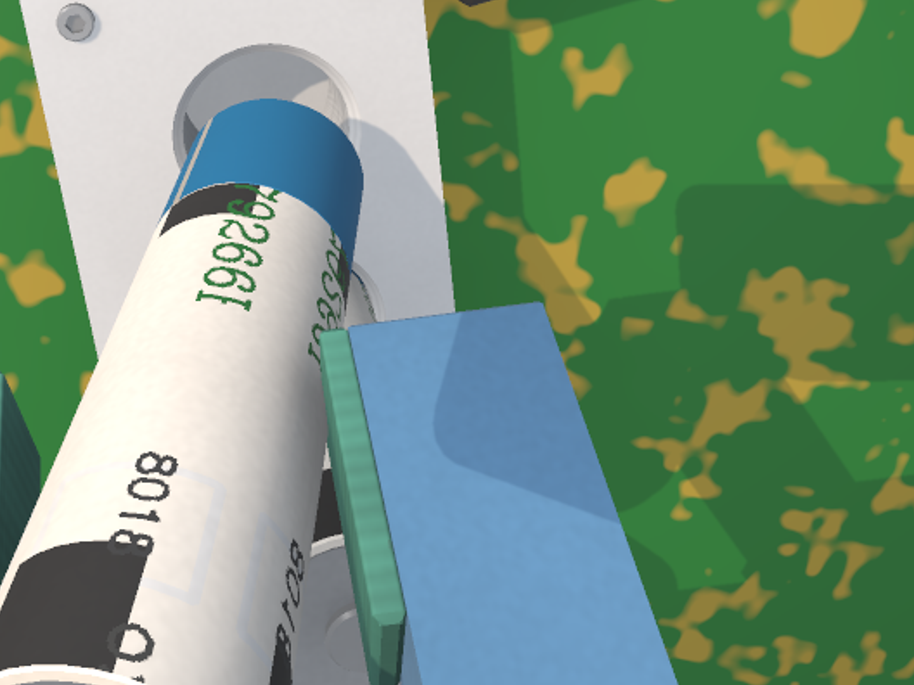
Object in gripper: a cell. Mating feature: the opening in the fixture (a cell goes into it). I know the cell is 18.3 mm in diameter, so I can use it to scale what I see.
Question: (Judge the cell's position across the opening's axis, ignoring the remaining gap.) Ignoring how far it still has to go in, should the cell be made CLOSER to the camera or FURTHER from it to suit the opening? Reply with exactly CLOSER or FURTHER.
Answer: CLOSER
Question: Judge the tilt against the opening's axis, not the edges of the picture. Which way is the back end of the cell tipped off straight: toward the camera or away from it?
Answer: The back end is tipped away from the camera.
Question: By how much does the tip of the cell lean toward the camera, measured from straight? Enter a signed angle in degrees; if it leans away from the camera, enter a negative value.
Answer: 5°
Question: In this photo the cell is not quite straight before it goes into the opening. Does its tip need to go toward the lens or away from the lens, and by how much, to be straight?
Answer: Away from the lens, 5°
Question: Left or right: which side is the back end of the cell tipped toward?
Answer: Left
